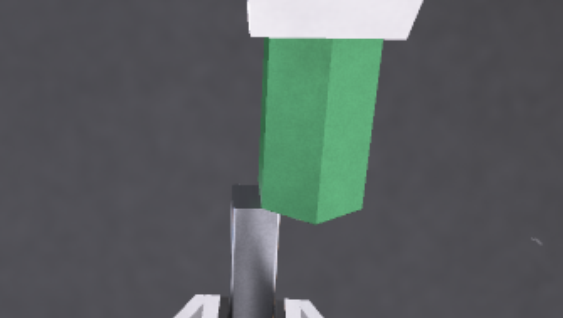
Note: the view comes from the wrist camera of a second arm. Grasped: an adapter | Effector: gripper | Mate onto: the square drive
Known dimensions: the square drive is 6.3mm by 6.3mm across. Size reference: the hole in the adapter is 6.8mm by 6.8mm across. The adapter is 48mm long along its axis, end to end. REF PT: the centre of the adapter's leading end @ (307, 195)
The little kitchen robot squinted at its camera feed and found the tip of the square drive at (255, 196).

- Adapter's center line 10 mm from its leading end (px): (313, 126)
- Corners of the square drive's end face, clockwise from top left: (231, 184), (276, 184), (280, 208), (232, 208)
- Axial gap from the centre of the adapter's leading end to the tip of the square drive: 1 mm
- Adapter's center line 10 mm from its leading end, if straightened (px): (313, 126)
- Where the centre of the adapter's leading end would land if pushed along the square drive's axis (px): (307, 205)
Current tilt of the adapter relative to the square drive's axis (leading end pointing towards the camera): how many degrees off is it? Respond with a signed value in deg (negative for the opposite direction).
0
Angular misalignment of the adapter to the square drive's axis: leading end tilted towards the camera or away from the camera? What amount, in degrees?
0°
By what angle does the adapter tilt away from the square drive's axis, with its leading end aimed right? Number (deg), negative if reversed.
0
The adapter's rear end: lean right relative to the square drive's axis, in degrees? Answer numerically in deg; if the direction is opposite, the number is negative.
0
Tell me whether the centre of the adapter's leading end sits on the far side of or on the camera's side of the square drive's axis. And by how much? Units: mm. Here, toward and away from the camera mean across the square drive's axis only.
1 mm to the camera's side
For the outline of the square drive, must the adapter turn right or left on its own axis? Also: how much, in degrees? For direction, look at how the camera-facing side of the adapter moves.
0°
